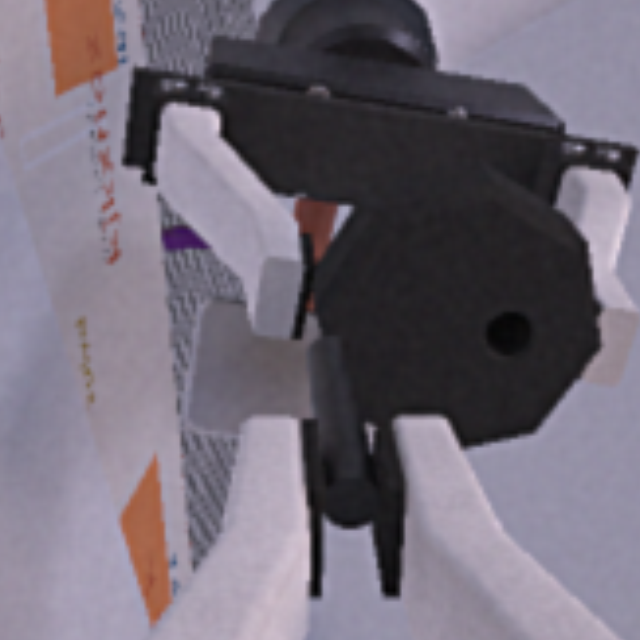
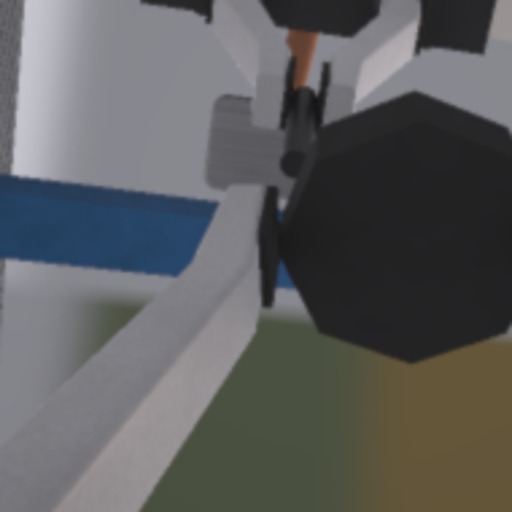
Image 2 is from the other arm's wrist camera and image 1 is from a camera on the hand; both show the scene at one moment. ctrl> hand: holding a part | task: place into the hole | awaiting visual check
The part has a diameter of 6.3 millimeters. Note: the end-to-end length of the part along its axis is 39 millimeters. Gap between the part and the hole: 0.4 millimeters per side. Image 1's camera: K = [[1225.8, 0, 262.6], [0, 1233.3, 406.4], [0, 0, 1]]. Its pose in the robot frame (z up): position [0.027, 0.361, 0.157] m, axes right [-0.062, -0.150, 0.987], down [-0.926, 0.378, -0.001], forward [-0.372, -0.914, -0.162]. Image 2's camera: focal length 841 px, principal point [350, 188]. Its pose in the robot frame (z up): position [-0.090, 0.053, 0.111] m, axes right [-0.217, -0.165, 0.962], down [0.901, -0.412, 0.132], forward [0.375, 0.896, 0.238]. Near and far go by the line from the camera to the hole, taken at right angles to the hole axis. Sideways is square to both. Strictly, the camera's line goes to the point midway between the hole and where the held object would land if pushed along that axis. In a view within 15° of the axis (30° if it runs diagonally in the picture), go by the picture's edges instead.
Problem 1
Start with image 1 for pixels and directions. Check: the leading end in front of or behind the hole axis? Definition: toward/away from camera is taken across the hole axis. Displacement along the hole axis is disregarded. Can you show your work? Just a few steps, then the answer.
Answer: Image 1: leading end at [329, 357], hole at [509, 335]
Image 2: leading end at [295, 164], hole at [450, 208]
Let g be the gap along the axis, d the offset away from image 1's camera, and s the offset to the right in image 1
s ≈ -24.8 mm
In image 1 it looks -8.3 mm out along the axis: 0.42 g + 0.9 d + 0.14 s = -8.3
In image 2 it looks -28.2 mm across the axis (right is positive): 0.7 d + 0.72 s = -28.2
Solving: g = 20.2 mm, d = -14.8 mm
=> In front
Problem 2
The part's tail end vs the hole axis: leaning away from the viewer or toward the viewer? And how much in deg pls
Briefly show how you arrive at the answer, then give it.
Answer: If it were straight, the part would be seen about 23° from end-on
It's seen about 23° from end-on
Its tail end leans 23 - 23 = 0°
=> 0°
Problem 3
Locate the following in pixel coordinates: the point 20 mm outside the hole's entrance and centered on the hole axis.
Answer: [537, 390]
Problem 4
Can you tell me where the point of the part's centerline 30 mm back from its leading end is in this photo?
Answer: [345, 462]
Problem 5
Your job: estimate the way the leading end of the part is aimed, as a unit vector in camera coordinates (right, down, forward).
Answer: [-0.01, -0.42, 0.91]
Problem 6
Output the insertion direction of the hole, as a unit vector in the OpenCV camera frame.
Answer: [-0.01, -0.42, 0.91]
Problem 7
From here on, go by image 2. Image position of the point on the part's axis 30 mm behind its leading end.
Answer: [302, 111]
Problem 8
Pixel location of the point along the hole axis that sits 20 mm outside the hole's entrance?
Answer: [440, 162]
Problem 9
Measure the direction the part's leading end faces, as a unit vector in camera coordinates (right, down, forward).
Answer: [0.00, 0.44, -0.90]
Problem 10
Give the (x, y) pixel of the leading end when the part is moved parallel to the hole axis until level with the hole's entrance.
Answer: [288, 212]
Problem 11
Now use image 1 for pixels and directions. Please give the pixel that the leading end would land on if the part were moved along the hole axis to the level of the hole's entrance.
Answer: [321, 302]
